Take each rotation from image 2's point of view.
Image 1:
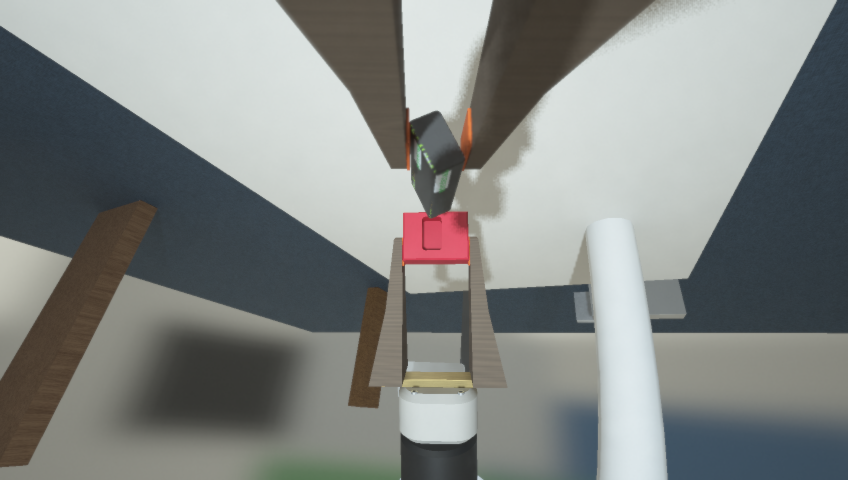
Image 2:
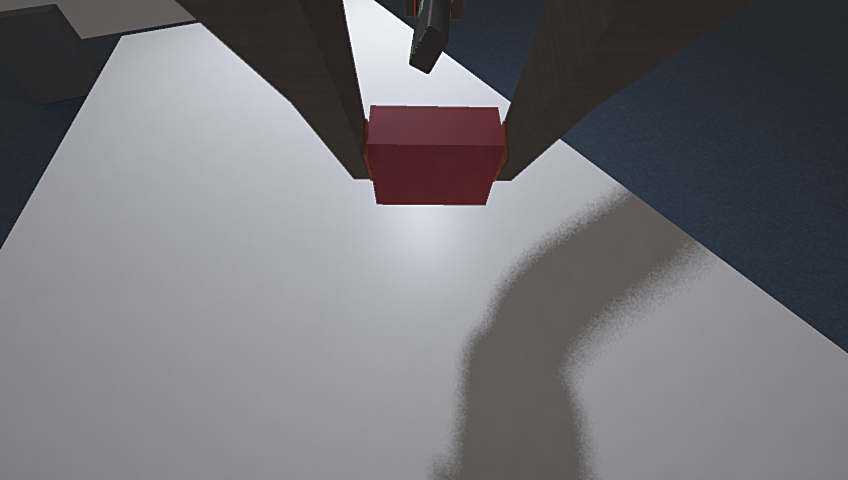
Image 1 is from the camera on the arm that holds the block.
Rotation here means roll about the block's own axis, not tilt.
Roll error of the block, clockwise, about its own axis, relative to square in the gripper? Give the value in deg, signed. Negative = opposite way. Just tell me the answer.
25.4
